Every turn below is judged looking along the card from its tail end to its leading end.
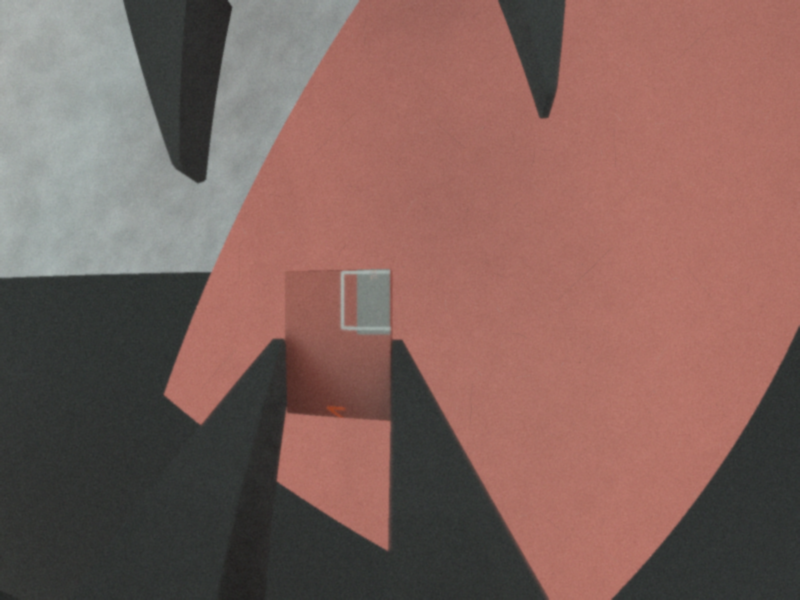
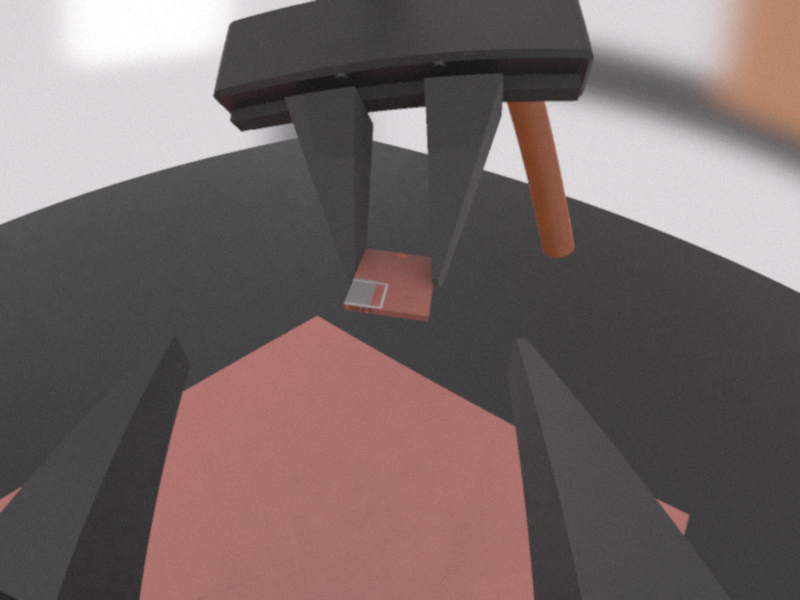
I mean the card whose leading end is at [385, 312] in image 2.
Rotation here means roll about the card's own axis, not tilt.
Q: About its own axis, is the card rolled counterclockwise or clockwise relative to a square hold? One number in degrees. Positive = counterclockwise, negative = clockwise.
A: 12
